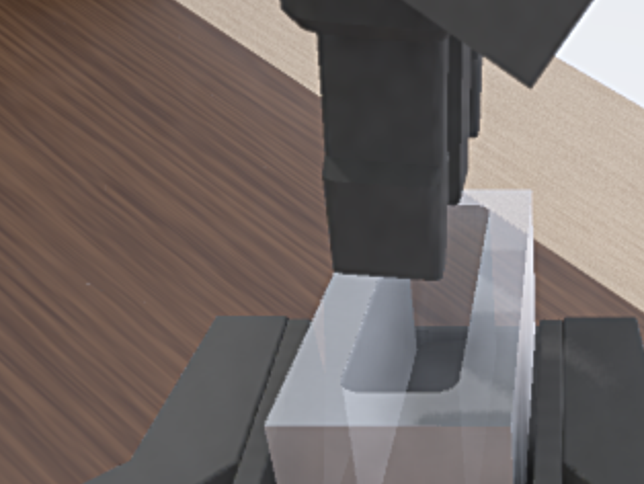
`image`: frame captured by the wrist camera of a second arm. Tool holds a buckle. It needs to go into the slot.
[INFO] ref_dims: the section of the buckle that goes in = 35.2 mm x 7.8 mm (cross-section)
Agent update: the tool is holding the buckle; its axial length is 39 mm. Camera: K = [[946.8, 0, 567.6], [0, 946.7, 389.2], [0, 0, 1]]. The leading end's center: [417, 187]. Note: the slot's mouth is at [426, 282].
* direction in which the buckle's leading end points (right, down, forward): [-0.08, 0.81, 0.58]
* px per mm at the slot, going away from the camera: 4.9
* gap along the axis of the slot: 10 mm
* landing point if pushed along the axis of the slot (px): [427, 294]
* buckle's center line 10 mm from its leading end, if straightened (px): [406, 67]
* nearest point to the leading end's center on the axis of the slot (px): [417, 177]
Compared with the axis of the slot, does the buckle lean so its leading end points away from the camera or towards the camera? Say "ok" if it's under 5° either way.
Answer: ok
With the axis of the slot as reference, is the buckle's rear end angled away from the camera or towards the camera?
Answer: towards
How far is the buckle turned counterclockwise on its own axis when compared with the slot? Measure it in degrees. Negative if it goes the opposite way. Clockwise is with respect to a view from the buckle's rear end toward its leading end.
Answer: -1
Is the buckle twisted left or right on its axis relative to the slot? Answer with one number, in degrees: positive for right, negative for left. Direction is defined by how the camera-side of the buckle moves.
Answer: -1
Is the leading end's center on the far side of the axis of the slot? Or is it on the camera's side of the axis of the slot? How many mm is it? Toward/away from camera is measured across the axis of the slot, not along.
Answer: 2 mm to the camera's side
